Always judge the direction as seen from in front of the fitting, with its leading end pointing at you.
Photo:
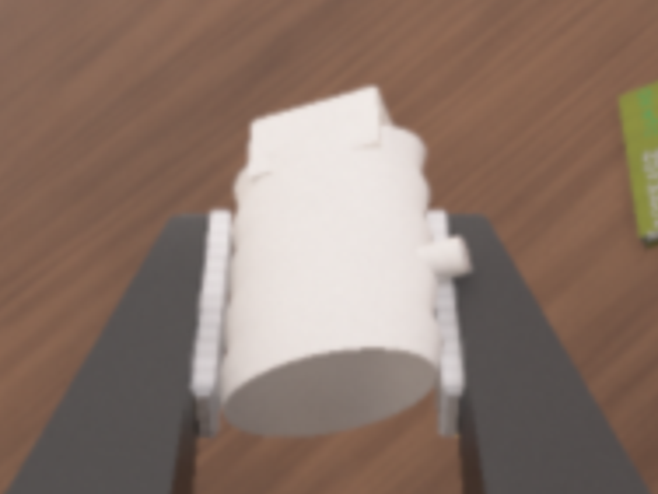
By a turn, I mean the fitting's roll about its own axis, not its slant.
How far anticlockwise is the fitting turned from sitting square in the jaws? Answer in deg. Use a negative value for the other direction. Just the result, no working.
-20
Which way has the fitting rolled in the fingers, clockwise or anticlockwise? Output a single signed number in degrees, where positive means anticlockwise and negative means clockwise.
-20
